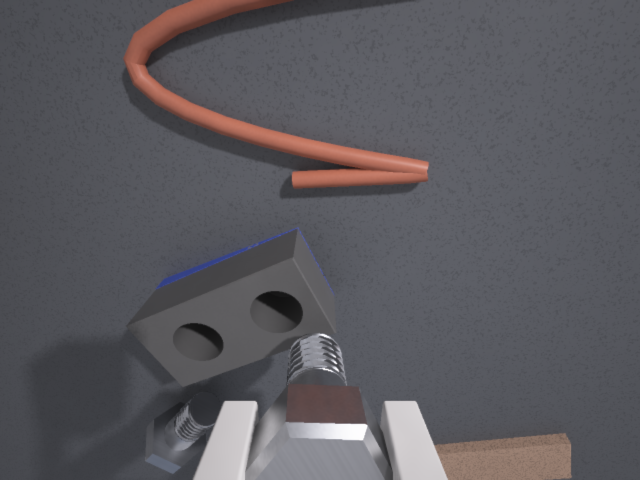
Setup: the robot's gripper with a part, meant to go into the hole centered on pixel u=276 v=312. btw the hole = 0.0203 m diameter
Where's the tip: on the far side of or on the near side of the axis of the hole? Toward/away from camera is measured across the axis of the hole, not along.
Far side

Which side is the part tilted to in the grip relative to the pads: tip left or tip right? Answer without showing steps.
Left

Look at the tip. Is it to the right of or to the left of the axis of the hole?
Right

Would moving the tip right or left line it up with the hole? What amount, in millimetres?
16.0 mm left

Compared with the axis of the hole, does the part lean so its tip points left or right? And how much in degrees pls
1 degree left

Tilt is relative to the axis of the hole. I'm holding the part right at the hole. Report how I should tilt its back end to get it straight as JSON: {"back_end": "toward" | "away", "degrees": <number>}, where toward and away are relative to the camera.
{"back_end": "away", "degrees": 10}

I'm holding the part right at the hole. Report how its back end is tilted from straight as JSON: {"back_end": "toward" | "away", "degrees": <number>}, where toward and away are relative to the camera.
{"back_end": "toward", "degrees": 10}
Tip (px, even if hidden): [315, 354]
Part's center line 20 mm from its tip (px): [316, 394]
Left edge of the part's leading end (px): [290, 352]
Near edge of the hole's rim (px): [277, 291]
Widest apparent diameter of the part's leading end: 48 px
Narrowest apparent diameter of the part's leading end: 42 px
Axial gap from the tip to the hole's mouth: 9.1 mm
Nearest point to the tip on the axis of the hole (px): [273, 329]
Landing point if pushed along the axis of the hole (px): [315, 337]
